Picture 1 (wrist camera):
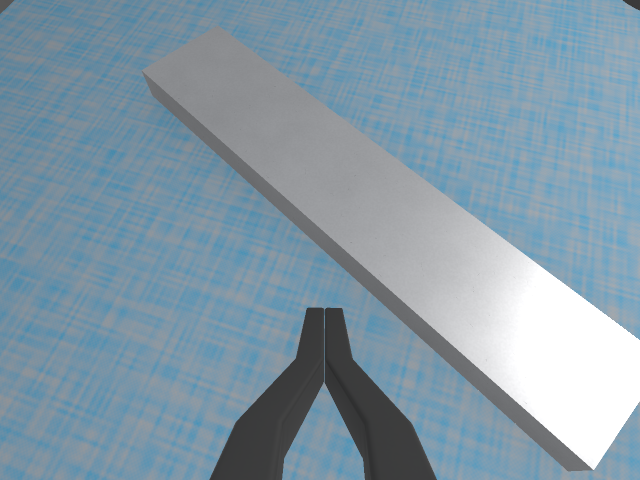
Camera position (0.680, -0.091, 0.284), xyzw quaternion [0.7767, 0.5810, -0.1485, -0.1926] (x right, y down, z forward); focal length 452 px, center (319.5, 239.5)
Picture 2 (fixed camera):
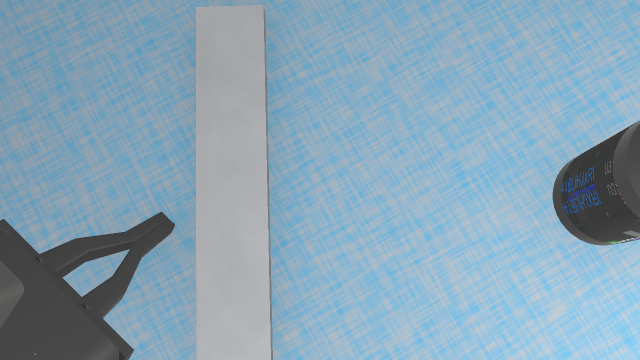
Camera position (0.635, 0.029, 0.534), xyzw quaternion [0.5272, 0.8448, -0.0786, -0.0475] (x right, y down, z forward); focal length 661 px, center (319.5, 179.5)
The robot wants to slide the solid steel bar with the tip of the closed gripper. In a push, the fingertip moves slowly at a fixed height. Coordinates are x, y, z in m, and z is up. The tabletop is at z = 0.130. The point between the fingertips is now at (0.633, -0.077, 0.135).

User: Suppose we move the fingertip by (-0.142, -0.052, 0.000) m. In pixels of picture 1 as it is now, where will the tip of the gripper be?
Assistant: (133, 71)

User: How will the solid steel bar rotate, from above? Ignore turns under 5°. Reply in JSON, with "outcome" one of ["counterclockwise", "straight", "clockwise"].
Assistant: {"outcome": "straight"}
